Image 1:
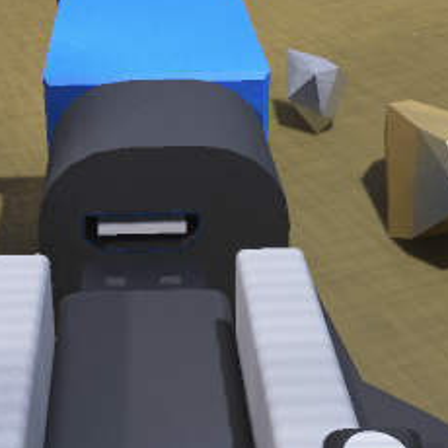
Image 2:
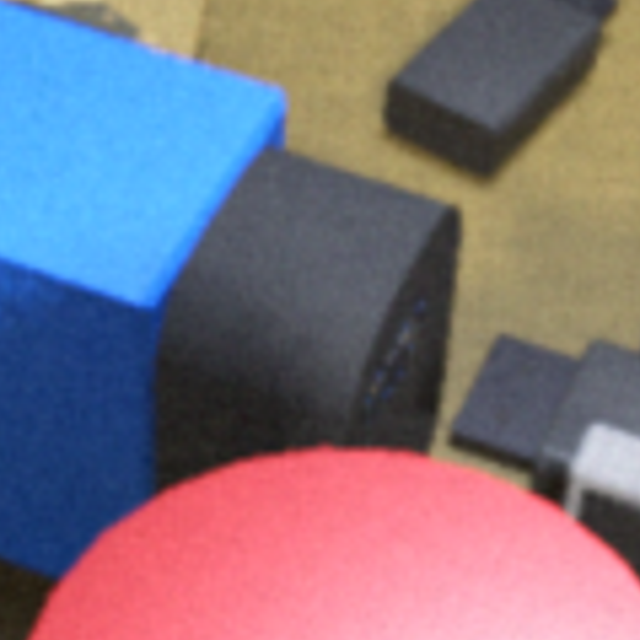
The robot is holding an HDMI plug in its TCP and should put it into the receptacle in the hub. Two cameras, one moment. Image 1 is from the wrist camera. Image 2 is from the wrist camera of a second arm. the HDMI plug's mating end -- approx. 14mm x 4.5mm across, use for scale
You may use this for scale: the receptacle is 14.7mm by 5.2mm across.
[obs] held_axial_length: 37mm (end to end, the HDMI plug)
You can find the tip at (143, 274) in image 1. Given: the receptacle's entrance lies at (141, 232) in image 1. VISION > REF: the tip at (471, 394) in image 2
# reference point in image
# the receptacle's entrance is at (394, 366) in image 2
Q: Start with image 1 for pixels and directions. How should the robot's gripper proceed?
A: It's lined up and straight, so guide it straight in.
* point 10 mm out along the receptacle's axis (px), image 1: (143, 282)
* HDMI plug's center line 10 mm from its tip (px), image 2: (567, 427)
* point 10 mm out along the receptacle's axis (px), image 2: (488, 398)
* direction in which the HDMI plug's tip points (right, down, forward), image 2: [-0.92, -0.32, 0.23]
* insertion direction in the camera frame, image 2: [-0.92, -0.32, 0.23]
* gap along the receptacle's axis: 8.2 mm
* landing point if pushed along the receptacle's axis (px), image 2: (394, 367)
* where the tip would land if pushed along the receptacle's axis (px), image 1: (141, 233)
